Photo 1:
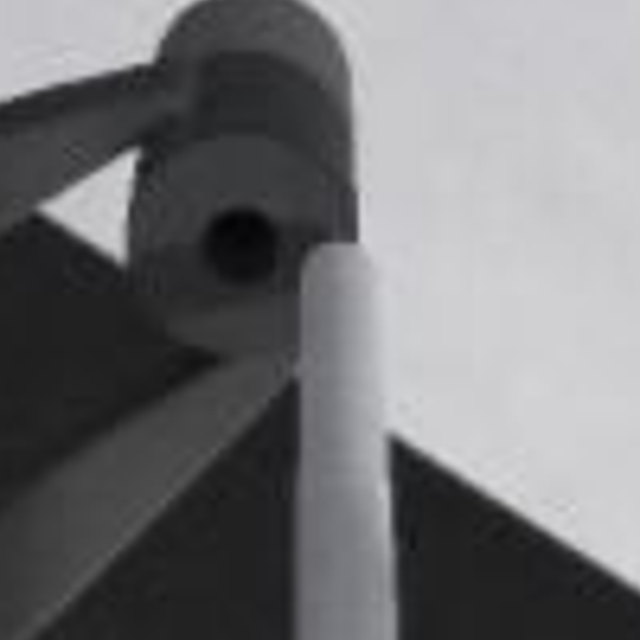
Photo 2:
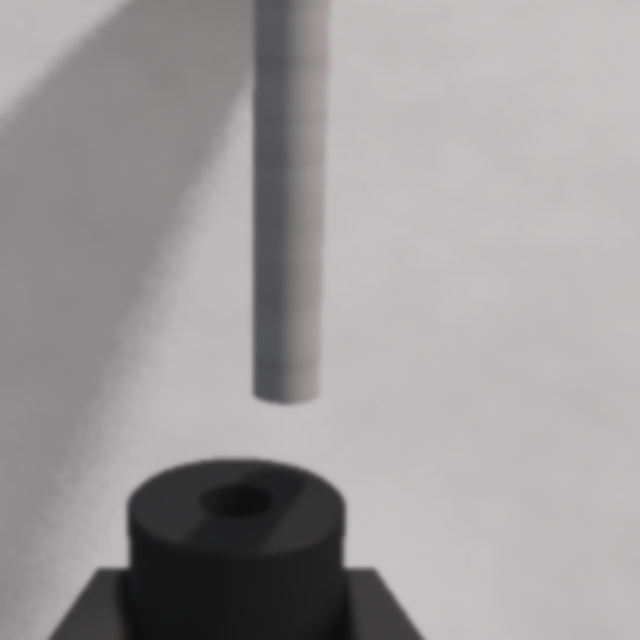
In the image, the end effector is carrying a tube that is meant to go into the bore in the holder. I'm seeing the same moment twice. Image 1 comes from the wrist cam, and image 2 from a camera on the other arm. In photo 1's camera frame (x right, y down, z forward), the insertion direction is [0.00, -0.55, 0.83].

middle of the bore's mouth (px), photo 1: [241, 246]
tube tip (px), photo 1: [339, 278]
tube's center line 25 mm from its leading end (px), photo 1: [341, 395]
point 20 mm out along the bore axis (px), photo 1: [235, 333]
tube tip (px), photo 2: [285, 392]
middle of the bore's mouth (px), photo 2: [236, 500]
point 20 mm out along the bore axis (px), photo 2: [236, 282]
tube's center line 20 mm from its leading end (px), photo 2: [289, 171]
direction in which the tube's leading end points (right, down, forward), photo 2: [0.00, 0.90, 0.43]
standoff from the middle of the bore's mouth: 8 mm
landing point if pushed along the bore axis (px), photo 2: [284, 469]
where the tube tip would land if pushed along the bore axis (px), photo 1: [338, 246]
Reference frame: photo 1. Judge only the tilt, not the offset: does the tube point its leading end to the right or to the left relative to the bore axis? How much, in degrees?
0 degrees
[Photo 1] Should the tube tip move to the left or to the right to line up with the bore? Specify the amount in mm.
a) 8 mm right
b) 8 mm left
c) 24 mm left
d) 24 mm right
b
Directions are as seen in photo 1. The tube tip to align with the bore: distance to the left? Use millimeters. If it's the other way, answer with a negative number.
+8
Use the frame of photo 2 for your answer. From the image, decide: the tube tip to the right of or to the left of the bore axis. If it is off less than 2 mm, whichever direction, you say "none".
right
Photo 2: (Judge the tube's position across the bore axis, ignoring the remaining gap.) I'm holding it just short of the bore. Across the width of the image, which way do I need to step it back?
To the left.
